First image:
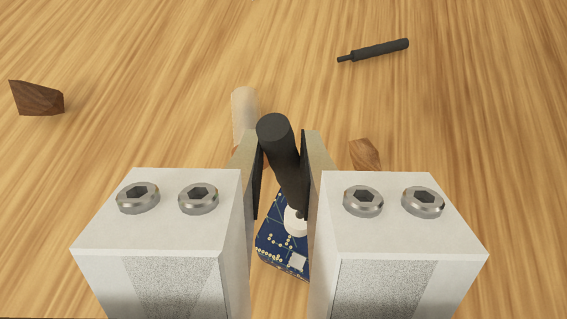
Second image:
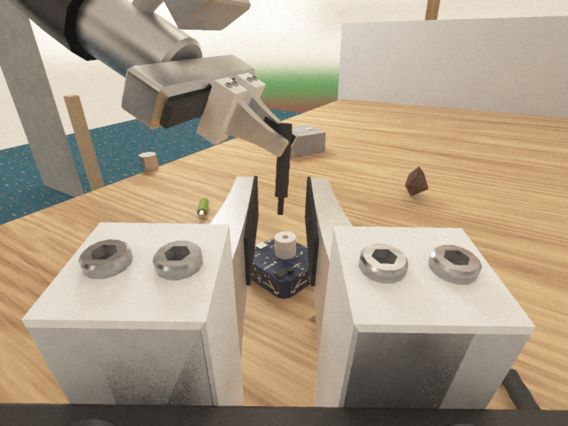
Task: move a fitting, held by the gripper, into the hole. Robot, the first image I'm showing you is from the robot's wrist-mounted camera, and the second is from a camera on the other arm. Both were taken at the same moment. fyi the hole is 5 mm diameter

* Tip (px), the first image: (302, 209)
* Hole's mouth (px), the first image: (300, 214)
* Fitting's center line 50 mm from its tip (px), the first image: (284, 158)
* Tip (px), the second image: (280, 214)
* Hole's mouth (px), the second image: (285, 236)
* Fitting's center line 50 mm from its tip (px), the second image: (284, 148)
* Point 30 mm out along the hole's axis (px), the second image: (284, 202)
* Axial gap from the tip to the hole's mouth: 19 mm
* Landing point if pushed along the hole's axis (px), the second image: (280, 235)
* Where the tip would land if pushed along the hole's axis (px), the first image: (299, 221)

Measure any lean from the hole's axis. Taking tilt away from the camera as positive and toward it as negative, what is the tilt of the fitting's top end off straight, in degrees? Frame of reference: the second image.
+10°

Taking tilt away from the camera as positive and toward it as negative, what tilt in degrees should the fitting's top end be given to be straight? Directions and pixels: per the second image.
-10°

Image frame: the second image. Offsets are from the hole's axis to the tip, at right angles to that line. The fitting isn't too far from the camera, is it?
Yes, it is.
